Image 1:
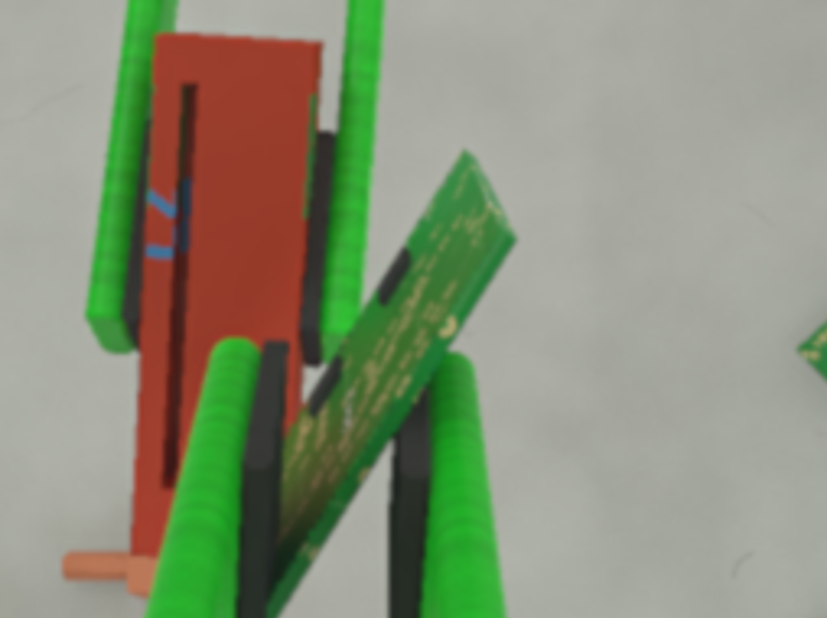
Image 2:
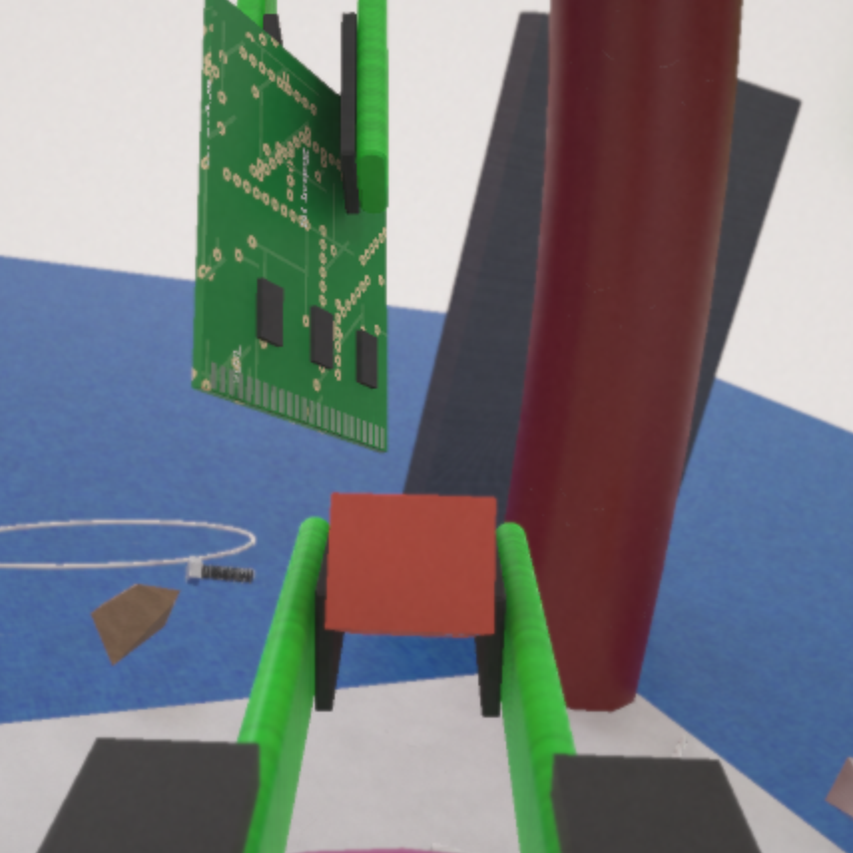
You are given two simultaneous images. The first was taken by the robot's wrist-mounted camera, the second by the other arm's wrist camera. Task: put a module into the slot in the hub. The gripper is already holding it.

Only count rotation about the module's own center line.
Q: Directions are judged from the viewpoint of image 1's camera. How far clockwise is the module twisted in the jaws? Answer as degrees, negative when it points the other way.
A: 28
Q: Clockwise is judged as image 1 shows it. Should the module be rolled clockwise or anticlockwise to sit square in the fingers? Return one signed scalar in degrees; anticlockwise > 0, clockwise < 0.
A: 28
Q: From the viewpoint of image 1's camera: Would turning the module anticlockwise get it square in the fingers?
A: yes
